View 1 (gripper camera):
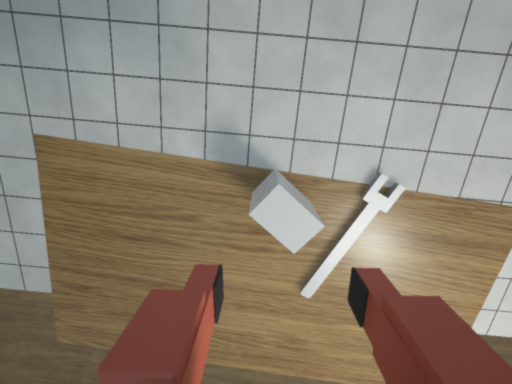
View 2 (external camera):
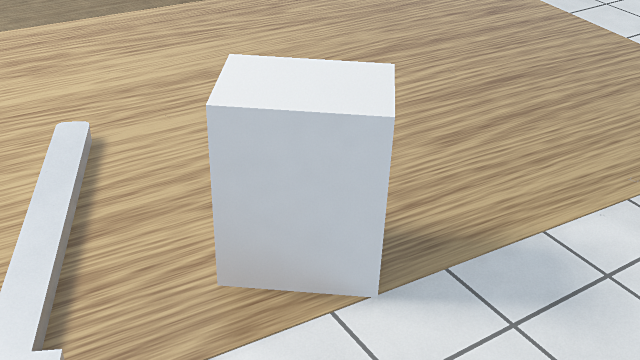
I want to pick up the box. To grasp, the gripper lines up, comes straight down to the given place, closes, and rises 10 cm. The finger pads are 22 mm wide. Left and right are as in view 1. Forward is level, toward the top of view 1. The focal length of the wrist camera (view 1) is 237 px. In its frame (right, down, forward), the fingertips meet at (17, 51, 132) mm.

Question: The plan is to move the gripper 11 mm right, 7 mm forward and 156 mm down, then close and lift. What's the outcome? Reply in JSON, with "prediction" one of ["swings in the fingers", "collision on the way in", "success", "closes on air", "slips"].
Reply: {"prediction": "collision on the way in"}
